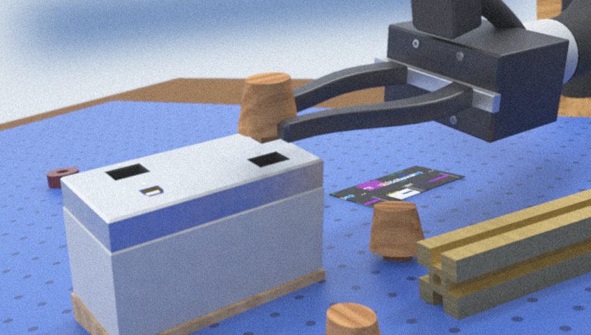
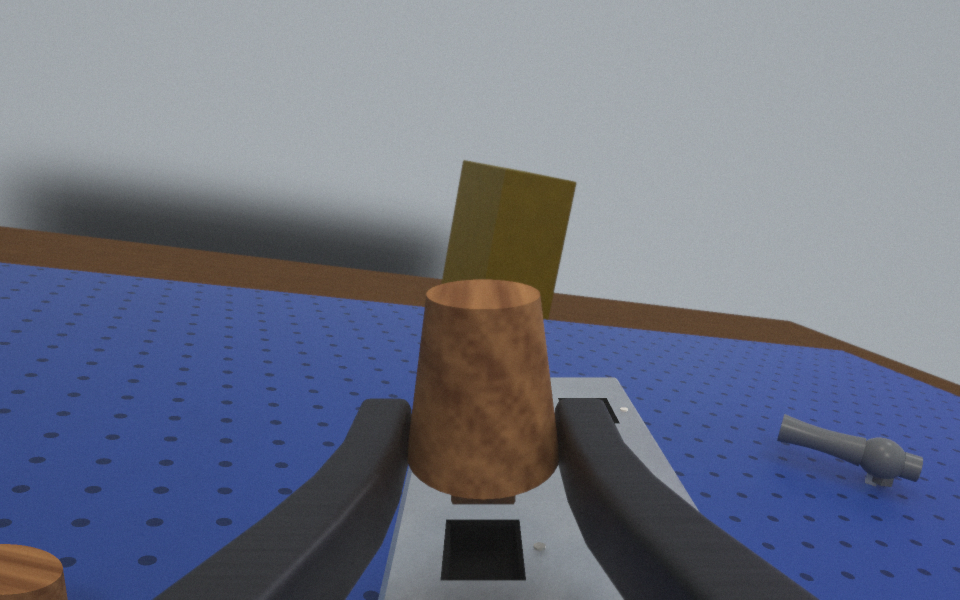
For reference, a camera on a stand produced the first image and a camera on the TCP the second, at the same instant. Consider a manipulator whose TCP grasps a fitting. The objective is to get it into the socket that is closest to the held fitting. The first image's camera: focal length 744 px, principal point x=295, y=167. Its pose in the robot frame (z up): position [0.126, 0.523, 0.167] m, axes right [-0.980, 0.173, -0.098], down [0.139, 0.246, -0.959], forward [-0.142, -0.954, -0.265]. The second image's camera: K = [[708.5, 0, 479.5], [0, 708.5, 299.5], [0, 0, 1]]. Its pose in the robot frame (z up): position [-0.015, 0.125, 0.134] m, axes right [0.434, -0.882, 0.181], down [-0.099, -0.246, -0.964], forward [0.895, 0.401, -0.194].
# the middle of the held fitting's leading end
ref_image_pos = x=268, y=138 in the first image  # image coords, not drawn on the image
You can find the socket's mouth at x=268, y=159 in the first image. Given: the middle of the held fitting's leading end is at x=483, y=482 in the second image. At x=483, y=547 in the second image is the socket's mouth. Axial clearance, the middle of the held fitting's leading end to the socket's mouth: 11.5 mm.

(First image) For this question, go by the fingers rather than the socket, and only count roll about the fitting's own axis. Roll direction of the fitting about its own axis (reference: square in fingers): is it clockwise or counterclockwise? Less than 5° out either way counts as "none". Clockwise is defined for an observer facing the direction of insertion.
none

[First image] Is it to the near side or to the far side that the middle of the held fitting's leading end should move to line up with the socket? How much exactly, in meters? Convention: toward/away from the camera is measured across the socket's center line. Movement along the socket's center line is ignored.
0.0000 m

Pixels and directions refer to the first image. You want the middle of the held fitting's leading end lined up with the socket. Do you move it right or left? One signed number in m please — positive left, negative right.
0.0000

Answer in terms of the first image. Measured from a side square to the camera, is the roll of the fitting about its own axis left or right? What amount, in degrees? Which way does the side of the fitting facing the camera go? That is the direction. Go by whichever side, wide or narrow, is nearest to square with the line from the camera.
Right, 34.6°

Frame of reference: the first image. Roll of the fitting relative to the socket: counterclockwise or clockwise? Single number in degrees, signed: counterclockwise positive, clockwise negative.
0.0
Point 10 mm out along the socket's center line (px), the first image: x=268, y=140
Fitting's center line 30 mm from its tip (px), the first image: x=268, y=80
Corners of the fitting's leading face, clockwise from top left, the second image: x=455, y=463, x=509, y=463, x=513, y=504, x=452, y=504
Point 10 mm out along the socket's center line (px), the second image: x=483, y=491
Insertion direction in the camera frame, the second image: [0.00, 0.98, 0.20]
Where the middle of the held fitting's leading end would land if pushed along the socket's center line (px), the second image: x=483, y=547
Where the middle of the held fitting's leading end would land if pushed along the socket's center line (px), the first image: x=268, y=159
